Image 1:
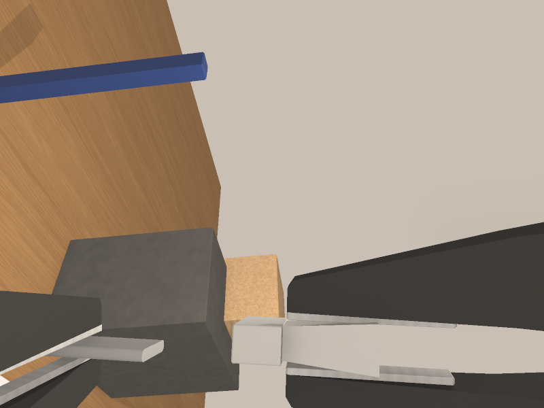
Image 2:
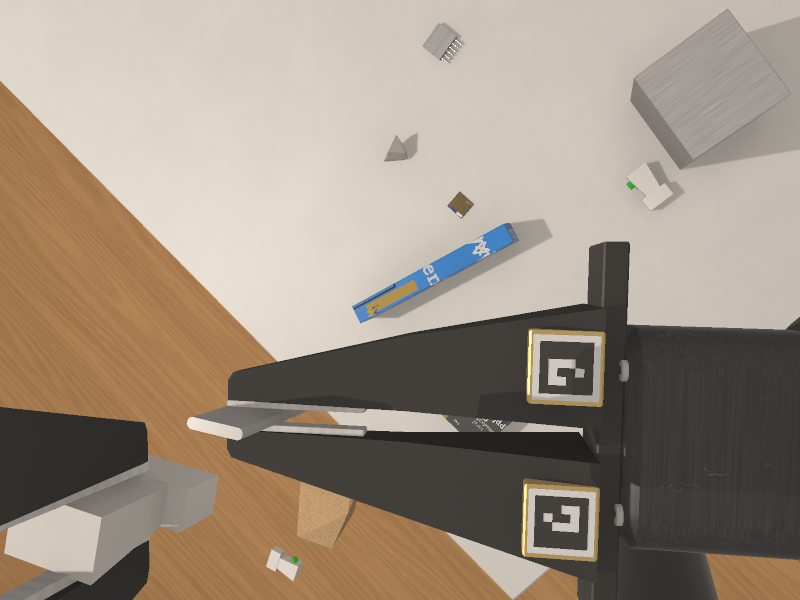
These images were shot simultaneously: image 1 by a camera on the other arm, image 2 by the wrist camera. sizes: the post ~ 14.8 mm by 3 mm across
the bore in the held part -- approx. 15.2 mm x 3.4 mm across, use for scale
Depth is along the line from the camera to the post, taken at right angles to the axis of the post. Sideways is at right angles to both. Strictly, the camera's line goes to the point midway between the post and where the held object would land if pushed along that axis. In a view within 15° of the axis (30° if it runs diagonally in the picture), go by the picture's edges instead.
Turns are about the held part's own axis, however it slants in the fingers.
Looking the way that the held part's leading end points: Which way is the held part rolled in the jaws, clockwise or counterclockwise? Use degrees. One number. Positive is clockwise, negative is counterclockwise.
12

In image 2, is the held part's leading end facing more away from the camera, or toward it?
away

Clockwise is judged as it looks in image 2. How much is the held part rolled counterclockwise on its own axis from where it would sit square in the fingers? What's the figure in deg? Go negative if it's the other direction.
-12

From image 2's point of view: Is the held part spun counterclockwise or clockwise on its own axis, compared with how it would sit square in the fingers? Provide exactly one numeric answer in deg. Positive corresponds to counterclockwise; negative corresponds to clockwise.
-12
